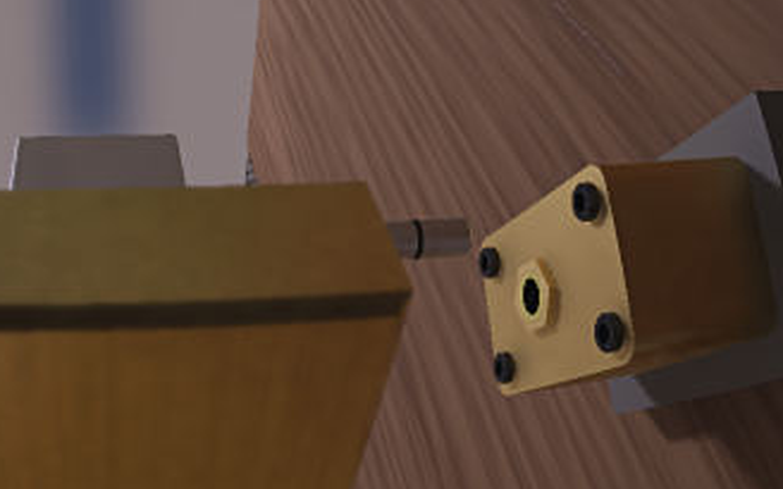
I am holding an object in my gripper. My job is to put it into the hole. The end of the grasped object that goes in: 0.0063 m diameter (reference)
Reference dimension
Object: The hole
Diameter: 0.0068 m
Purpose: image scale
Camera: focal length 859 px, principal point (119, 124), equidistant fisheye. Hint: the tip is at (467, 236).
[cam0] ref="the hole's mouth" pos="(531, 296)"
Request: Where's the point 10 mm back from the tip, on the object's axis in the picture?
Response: (410, 239)
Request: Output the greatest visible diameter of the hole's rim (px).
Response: 37
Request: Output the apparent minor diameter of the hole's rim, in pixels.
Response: 17
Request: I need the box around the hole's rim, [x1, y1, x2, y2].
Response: [522, 277, 540, 314]
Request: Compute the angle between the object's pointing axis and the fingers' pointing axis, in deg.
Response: 90.0
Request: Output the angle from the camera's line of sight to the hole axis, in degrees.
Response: 61.4
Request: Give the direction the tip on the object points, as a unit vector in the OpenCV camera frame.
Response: [1.00, -0.02, 0.03]
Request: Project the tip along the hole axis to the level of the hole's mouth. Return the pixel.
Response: (564, 228)
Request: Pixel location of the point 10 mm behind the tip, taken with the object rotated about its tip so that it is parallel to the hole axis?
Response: (410, 240)
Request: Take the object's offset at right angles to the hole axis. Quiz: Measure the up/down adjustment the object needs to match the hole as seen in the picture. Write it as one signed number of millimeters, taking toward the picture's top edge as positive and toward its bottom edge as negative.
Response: -11.2 mm
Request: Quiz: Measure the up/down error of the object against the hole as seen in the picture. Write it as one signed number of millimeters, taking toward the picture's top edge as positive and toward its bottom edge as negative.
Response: +11.2 mm
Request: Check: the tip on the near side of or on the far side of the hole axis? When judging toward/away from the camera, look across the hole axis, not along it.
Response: Near side
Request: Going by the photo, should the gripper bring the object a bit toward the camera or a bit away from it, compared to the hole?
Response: A bit away from the camera, 13.7 mm.
